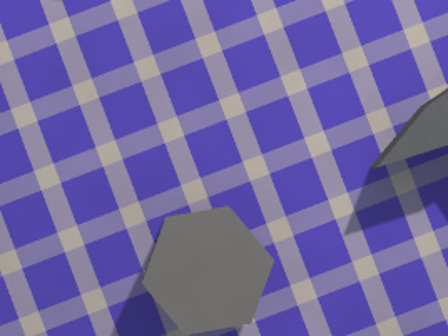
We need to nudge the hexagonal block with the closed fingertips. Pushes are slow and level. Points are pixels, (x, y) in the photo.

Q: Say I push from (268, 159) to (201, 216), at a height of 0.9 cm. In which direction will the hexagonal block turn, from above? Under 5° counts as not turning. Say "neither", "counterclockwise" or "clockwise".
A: counterclockwise
